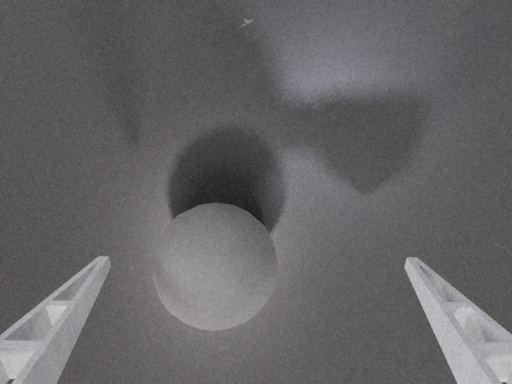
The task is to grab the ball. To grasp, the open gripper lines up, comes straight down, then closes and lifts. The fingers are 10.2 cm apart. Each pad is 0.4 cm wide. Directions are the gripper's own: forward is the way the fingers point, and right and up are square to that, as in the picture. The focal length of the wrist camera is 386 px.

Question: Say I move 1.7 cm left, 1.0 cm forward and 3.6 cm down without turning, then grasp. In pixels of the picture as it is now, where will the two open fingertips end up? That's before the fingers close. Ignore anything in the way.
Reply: (90, 316) and (339, 317)

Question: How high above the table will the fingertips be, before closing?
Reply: 3.1 cm

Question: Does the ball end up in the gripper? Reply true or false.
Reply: false
